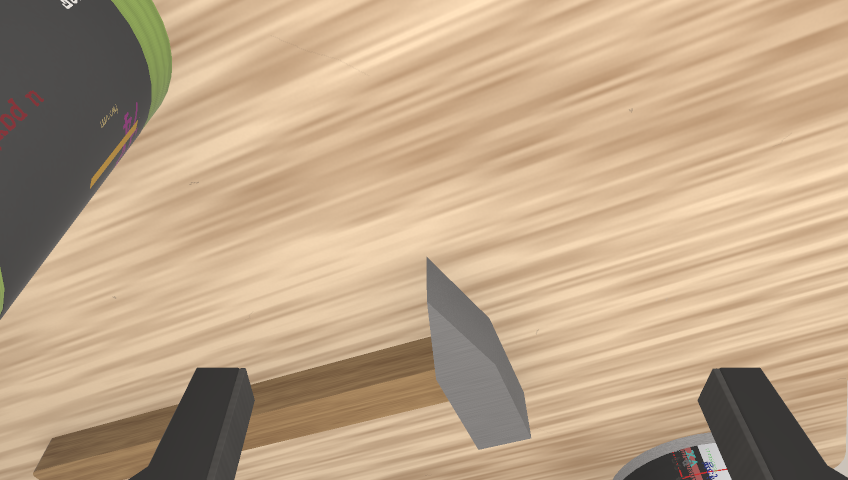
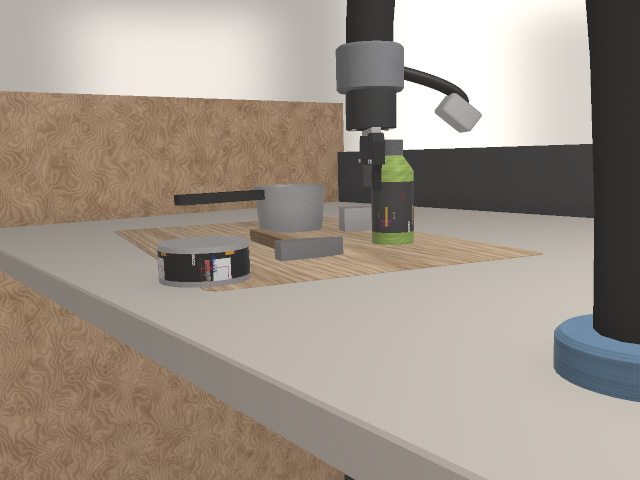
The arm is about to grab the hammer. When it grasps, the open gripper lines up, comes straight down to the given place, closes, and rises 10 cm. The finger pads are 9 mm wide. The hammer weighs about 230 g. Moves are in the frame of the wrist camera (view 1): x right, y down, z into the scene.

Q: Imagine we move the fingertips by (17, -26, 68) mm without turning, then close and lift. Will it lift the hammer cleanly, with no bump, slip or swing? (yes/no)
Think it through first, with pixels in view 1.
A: Open fingertips: (374, 240) and (654, 240)
Their height above the table: 5 mm
Way in: clear.
Between the pads: nothing. They close 6 mm to the side of it.
Answer: no

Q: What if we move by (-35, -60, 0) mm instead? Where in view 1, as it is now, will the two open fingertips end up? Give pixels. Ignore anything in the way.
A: (63, 60) and (518, 62)

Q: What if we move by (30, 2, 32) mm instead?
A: (414, 361) and (765, 361)
